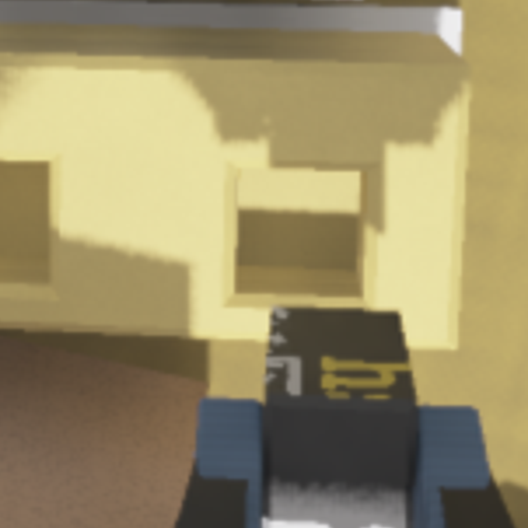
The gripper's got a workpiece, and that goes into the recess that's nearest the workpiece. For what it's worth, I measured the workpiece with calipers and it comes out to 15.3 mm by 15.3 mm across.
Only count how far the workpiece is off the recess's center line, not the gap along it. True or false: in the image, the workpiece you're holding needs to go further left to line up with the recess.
True
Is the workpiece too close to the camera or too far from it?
Too far
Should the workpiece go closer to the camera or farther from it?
Closer
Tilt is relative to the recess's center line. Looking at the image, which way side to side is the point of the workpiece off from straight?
Right
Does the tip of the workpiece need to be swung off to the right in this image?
No.
